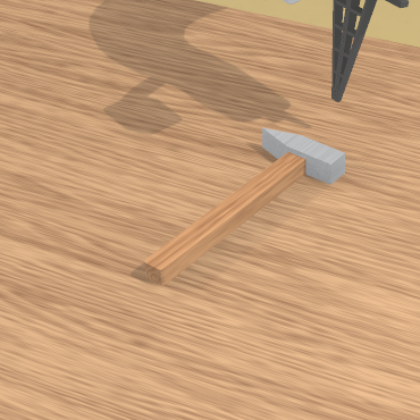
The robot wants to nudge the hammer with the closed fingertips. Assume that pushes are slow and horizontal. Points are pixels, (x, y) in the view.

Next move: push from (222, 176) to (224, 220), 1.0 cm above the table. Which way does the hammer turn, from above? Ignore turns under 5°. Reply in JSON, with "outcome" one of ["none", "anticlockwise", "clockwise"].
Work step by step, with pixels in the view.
In the view, it goes mostly down.
The center of mass is at (297, 163).
The push's line passes left of the center of mass.
Pushing down, left of the center of mass, turns it counterclockwise.
Answer: {"outcome": "anticlockwise"}
